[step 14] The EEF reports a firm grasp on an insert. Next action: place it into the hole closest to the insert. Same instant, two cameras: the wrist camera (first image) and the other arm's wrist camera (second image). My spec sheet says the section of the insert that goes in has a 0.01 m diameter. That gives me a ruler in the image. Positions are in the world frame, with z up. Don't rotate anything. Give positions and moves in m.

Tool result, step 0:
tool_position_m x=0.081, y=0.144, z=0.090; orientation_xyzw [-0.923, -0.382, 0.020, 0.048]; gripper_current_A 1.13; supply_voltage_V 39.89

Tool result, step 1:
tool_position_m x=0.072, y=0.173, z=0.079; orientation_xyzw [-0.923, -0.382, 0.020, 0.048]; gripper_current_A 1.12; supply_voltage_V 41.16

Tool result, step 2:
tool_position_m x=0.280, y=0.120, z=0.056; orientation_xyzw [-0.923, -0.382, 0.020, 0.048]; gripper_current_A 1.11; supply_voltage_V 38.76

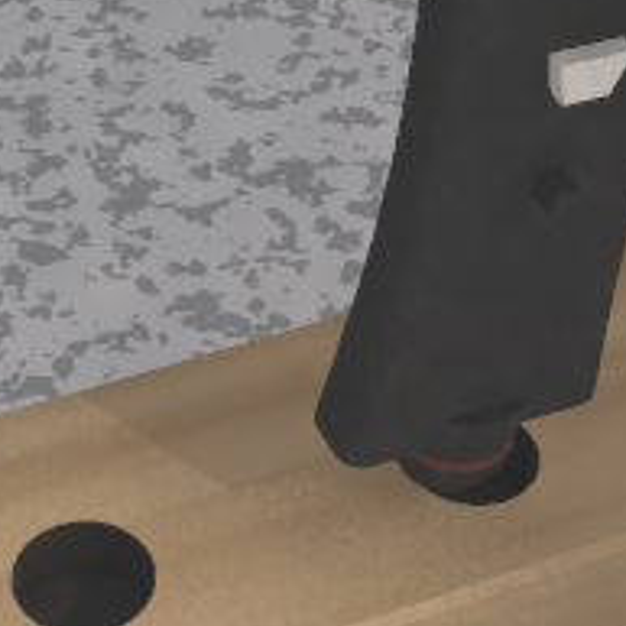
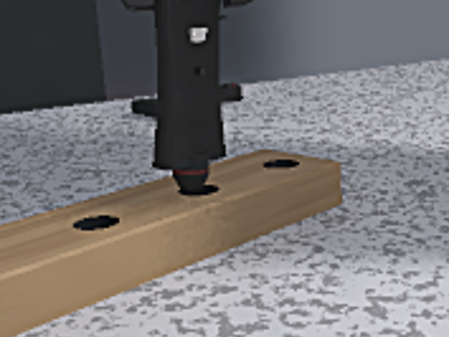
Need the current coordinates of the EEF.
x=0.280, y=0.120, z=0.056
